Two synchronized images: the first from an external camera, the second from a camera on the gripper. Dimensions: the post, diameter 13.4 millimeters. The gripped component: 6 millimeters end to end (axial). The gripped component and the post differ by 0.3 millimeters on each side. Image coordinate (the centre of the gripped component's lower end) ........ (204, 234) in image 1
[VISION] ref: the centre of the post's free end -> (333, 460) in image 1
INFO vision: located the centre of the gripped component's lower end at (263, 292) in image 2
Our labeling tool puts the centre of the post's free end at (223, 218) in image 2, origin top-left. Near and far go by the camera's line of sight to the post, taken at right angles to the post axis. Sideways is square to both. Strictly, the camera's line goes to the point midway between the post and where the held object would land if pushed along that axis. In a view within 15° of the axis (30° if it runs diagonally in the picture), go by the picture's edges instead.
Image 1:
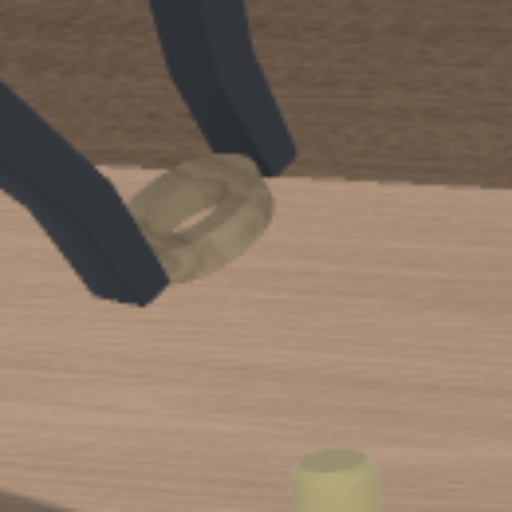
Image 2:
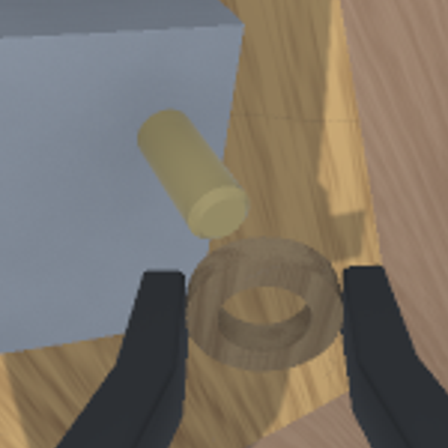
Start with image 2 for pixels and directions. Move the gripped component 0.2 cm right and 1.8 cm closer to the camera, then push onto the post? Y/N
No. That move goes the wrong way. Swing the gripped component's rear end 21.6° right and 14.6° farther from the camera, pivoting on its leading end. Move the gripped component 0.2 cm right and 1.8 cm farther from the camera. Then guide it straight on.
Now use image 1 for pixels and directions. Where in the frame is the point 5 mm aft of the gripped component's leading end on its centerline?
(189, 209)
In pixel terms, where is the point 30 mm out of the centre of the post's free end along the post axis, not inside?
(319, 269)
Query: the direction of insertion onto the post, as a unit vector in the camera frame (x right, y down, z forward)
[0.04, 0.95, 0.31]
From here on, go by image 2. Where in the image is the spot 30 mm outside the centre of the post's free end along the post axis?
(295, 319)
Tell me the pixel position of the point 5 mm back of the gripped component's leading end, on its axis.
(264, 315)
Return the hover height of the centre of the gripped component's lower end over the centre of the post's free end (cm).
3.5 cm
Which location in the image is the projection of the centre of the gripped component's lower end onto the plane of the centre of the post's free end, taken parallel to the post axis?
(178, 169)
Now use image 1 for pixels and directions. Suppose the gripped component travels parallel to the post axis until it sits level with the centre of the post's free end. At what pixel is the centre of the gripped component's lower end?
(221, 454)
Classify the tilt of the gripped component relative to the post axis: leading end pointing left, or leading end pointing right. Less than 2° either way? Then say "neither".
Right
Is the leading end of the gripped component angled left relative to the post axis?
No
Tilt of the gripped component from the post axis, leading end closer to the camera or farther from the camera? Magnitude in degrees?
Farther, 14.2°
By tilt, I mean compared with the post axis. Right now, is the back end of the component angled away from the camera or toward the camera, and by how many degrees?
Toward the camera, 14.2 degrees
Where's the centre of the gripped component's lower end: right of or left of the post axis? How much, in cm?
Left, 1.7 cm
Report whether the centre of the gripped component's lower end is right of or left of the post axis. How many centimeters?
Left, 1.7 cm
